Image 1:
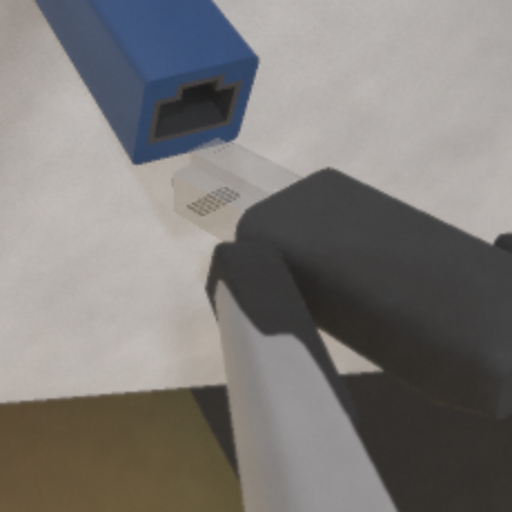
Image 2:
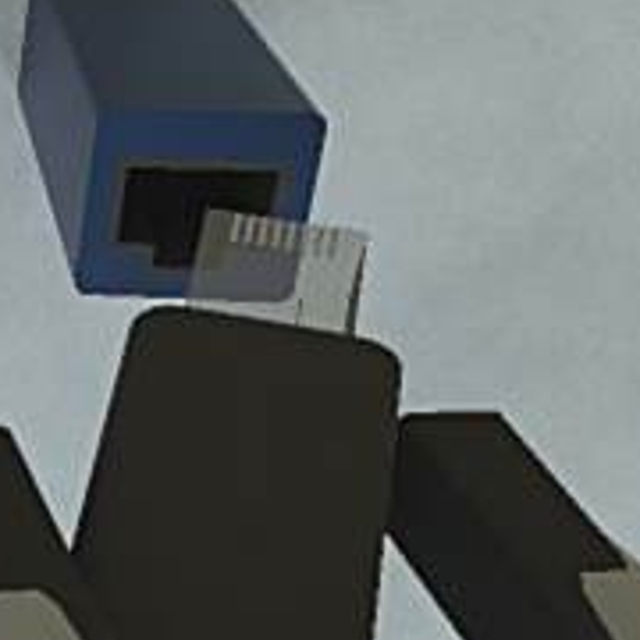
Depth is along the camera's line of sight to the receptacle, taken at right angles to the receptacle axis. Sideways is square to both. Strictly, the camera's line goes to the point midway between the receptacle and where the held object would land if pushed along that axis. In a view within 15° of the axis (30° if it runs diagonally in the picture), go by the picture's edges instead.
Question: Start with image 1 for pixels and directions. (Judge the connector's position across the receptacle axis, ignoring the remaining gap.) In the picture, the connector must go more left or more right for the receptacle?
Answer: More right
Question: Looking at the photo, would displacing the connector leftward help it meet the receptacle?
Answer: No
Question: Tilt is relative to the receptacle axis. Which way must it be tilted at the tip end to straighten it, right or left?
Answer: right
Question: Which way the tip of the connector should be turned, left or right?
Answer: It should be turned to the right.
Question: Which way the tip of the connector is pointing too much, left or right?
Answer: It points too much to the left.
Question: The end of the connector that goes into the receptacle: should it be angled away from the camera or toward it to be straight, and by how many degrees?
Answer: Toward the camera, 7°
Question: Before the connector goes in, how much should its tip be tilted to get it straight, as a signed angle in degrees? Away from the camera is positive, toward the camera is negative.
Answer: -7°
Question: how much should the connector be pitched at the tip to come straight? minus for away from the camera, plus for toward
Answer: +7°
